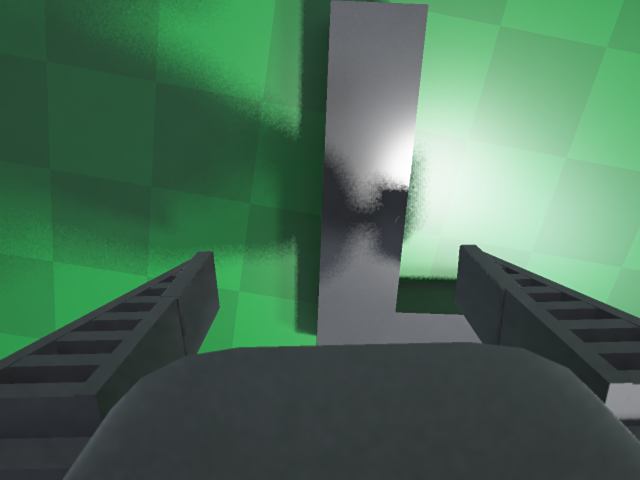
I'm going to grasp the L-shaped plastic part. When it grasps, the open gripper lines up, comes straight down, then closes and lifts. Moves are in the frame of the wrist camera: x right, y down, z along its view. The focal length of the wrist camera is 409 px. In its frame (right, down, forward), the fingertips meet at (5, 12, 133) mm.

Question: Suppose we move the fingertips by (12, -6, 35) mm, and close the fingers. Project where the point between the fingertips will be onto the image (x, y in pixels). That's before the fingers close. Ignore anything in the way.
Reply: (362, 253)

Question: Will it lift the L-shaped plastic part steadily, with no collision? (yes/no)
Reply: yes
